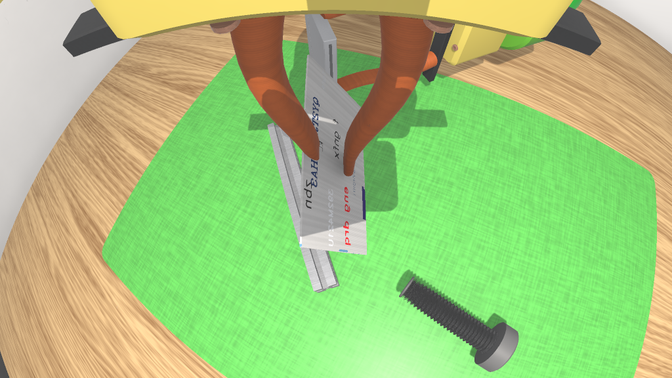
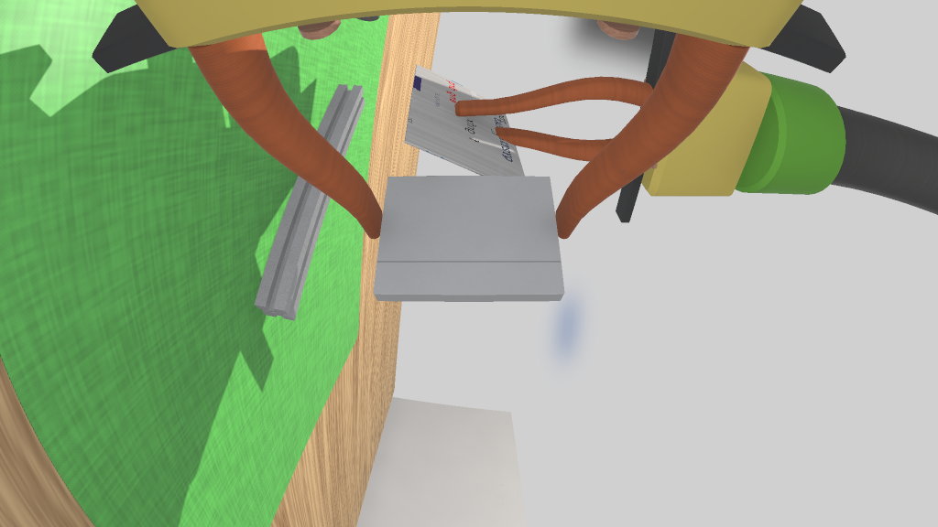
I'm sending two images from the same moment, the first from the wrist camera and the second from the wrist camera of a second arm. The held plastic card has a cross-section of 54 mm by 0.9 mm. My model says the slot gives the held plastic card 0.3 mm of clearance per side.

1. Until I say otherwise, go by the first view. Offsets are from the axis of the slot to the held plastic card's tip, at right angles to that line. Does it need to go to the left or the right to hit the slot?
left
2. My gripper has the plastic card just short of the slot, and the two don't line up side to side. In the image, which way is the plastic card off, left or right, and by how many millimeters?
Right, 2.4 mm
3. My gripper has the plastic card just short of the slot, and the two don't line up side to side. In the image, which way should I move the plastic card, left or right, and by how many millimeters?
Left, 2.4 mm
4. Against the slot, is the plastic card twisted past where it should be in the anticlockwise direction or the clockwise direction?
anticlockwise
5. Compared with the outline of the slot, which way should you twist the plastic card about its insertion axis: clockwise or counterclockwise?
Twist it clockwise.
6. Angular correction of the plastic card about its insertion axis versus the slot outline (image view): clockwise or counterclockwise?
clockwise
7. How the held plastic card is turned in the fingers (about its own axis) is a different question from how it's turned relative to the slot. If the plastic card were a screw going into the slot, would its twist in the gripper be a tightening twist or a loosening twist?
It would be a loosening twist of 31 degrees.
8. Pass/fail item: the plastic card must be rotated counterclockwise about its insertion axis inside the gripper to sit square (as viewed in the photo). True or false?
False
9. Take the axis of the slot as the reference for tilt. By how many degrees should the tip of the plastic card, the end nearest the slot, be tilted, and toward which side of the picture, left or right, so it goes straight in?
16° to the left
